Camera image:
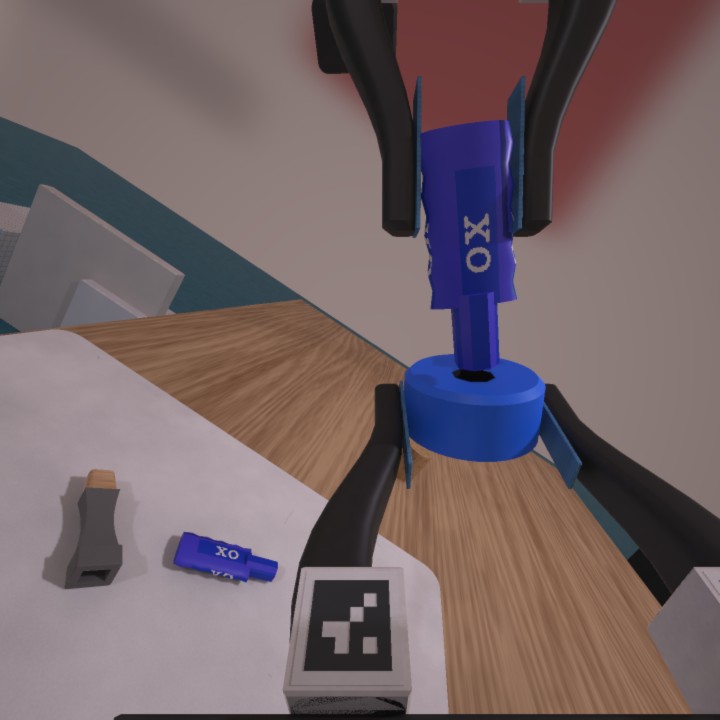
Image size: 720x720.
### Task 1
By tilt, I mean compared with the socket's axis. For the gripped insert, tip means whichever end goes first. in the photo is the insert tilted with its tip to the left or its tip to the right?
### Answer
right
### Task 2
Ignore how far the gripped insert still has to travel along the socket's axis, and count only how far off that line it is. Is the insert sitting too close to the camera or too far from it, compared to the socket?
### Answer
Too close
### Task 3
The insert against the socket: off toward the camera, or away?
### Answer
toward the camera
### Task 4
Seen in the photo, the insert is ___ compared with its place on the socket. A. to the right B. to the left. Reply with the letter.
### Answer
A
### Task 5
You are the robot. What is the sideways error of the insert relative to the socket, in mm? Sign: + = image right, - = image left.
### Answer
+0.7 mm
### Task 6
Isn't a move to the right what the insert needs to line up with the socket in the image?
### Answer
No
